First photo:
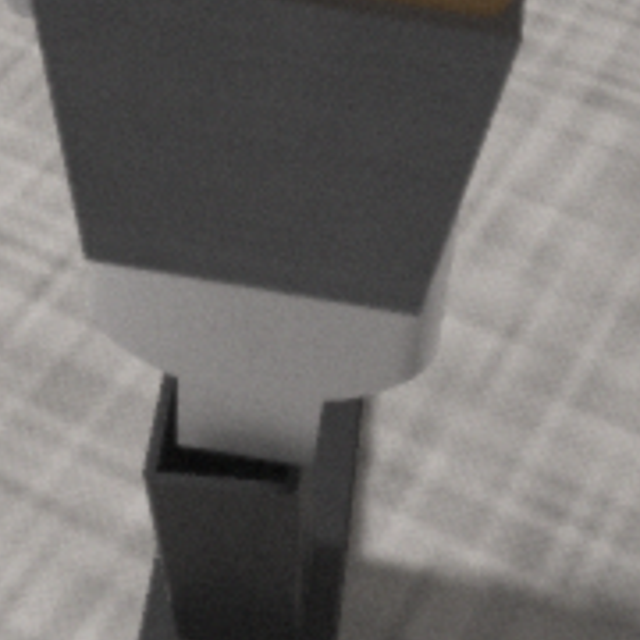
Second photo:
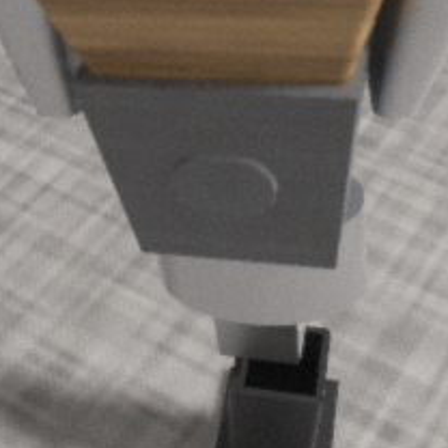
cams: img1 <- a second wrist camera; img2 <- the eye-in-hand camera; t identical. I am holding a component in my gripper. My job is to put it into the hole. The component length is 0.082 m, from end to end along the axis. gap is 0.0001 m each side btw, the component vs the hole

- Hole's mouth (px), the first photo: [229, 423]
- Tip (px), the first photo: [255, 404]
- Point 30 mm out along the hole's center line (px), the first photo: [213, 256]
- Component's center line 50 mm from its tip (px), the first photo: [287, 58]
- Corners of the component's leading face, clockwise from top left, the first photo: [205, 345], [326, 366], [308, 466], [181, 445]
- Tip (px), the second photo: [266, 329]
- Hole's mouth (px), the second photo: [281, 359]
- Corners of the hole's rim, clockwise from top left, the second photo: [248, 324], [323, 333], [315, 397], [237, 386]
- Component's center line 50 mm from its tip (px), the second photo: [247, 123]
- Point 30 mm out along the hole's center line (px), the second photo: [291, 259]
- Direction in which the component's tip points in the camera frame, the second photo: [0.09, 0.54, 0.83]
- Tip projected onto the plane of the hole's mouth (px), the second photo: [264, 349]
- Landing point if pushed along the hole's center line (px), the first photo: [257, 438]
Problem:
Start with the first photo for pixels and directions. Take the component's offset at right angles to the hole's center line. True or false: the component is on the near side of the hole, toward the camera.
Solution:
True
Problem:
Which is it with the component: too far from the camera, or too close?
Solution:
Too close to the camera, 2.5 mm.
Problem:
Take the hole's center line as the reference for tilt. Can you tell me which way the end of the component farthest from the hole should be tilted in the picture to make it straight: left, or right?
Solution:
Left
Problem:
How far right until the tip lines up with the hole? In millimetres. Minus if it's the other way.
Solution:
-3.2
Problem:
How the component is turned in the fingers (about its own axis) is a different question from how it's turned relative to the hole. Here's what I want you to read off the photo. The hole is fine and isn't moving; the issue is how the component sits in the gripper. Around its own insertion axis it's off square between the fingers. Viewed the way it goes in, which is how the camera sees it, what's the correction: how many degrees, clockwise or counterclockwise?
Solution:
11 degrees counterclockwise
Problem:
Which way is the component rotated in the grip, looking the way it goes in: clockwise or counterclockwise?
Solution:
clockwise
